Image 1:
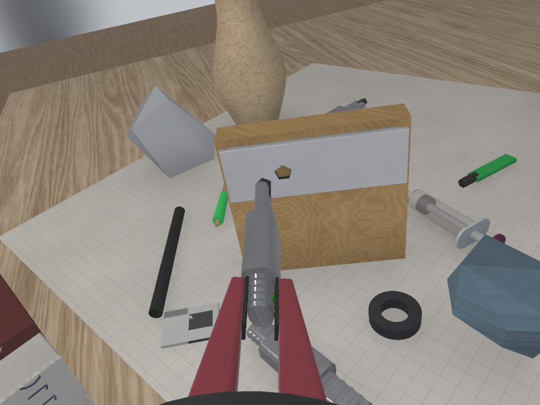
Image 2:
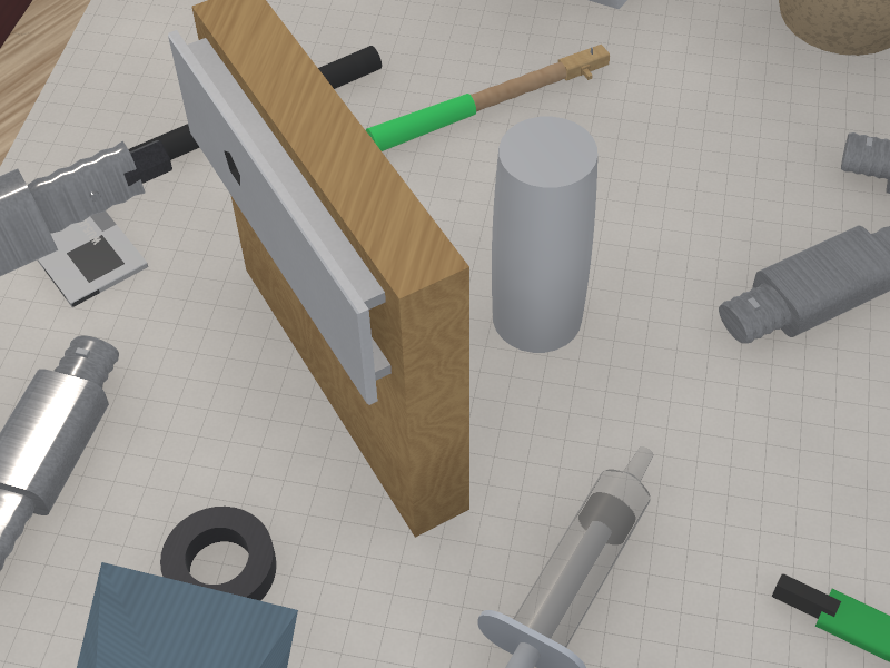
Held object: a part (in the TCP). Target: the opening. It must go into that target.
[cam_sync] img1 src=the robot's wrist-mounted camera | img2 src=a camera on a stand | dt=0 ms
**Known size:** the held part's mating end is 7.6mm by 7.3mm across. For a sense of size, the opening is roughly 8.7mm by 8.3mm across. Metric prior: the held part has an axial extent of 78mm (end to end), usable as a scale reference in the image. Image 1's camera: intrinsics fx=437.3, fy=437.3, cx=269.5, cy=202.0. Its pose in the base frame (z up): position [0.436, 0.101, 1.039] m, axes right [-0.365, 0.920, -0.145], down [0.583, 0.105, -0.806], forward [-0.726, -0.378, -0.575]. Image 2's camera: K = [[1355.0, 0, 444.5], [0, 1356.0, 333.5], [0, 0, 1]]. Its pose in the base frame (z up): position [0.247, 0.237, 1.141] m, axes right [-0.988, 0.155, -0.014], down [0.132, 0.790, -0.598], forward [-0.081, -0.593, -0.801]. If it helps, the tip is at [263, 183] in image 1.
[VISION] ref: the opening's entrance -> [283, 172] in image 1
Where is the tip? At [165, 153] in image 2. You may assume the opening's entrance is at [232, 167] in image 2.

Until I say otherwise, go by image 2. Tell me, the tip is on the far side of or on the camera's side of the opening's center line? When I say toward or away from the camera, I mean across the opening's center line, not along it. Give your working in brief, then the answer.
Image 2: tip at [165, 153], opening at [232, 167]
Image 1: tip at [263, 183], opening at [283, 172]
Let g be the gap along the axis, d the offset away from image 2's camera, and s the offset downward in image 2
s ≈ -8.3 mm
In image 2 it looks 12.5 mm out along the axis: 0.98 g + 0.2 d = 12.5
In image 1 it looks -9.5 mm across the axis (right is positive): -0.62 d + 0.79 s = -9.5
Solving: g = 11.8 mm, d = 4.7 mm
Answer: Far side
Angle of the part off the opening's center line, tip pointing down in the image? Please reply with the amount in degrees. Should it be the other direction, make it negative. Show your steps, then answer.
Tip at [165, 153]
30 mm back along its center line: [39, 209]
If it were straight, that would be at [36, 204]
The difference has a component of 5.4 px down in the image
At about 4.71 px/mm, that's 5.4 / 4.71 = 1.1 mm
Its back end leans asin(1.1 / 30) = 2° that way, so its tip points up in the image
Answer: -2
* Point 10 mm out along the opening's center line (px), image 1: [283, 183]
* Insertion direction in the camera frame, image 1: [0.01, -0.58, 0.81]
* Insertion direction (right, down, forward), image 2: [0.87, -0.41, 0.29]
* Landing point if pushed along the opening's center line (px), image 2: [214, 134]
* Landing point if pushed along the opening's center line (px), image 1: [264, 171]
